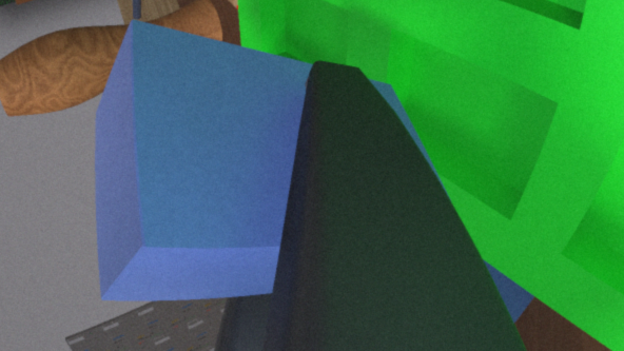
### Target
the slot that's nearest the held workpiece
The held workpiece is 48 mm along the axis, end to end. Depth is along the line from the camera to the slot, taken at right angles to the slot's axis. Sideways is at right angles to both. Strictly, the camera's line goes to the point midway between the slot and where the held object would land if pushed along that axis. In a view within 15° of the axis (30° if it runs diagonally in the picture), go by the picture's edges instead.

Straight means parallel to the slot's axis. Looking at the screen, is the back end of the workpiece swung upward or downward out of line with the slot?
upward
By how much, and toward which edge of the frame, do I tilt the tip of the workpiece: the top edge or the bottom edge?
23° toward the top edge
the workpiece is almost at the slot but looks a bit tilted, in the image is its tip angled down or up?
its tip is angled down.
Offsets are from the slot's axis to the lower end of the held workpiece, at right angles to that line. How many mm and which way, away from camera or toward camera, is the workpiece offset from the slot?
6.0 mm away from the camera.
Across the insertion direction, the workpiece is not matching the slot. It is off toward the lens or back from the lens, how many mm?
Back from the lens, 6.0 mm.
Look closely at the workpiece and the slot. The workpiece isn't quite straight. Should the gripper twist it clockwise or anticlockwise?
anticlockwise
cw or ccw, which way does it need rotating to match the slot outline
ccw
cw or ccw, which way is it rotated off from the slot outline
cw
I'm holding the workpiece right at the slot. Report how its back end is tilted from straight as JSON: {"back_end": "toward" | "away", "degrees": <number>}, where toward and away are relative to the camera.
{"back_end": "toward", "degrees": 19}
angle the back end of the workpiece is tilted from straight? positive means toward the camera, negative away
+19°
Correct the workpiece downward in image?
No
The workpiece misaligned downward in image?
Yes
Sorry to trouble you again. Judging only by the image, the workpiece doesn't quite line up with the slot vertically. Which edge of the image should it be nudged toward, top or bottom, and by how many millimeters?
Top, 1.6 mm
